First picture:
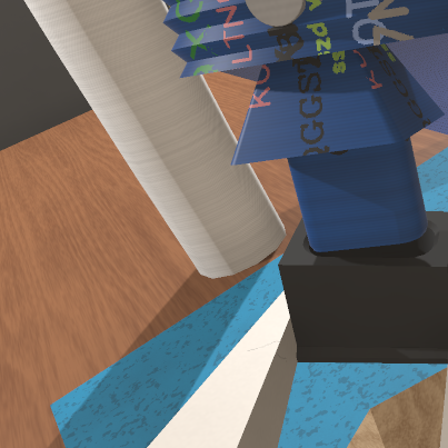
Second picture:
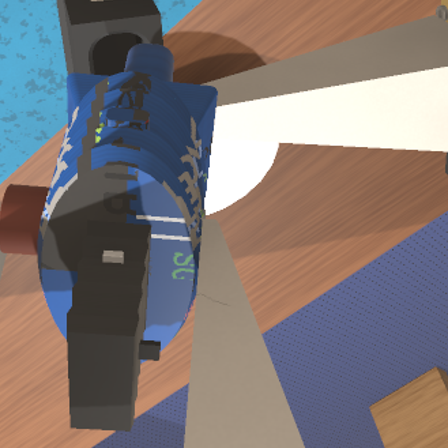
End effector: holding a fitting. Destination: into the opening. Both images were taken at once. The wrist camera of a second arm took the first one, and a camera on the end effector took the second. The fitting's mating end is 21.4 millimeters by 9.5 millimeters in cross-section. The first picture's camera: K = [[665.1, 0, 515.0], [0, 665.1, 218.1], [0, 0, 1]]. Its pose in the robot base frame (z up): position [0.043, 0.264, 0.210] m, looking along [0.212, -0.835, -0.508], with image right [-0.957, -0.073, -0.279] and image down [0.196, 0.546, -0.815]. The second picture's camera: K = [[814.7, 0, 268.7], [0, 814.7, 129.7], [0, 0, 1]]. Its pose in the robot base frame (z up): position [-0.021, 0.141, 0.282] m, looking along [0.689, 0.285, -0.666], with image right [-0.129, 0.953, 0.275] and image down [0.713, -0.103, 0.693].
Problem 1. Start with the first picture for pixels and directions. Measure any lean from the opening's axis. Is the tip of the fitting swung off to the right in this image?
Yes.

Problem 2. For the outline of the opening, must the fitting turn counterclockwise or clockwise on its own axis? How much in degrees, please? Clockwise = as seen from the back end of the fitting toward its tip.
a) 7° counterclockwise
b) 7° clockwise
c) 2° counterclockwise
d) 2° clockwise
a

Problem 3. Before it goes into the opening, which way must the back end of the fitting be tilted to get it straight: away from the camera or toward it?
The back end must be tilted 18° toward the camera.

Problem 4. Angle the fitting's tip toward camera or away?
away

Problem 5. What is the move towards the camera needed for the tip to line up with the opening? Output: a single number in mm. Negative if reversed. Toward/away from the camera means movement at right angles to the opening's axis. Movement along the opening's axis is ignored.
-5.2

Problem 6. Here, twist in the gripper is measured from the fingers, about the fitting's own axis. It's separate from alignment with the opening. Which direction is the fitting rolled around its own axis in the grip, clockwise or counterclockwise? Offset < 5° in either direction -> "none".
Clockwise

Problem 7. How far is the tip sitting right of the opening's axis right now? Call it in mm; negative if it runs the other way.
-0.4

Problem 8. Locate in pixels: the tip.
[370, 239]

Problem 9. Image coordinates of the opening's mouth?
[372, 236]

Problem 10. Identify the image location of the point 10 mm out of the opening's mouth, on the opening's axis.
[366, 191]

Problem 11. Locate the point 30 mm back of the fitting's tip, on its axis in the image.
[331, 72]

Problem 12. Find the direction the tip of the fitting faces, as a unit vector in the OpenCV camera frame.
[0.16, 0.95, 0.28]

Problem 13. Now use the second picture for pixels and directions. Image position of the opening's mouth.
[124, 86]

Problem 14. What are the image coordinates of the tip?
[149, 84]

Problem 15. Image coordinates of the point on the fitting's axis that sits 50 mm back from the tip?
[120, 262]

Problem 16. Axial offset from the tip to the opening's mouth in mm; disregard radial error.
2.9 mm

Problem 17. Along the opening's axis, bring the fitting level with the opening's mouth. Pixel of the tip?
[147, 78]

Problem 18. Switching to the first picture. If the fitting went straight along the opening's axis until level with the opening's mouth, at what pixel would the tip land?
[372, 252]

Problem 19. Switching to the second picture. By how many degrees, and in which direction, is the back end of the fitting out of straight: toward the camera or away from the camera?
6°, away from the camera

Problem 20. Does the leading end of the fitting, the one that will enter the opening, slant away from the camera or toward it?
toward
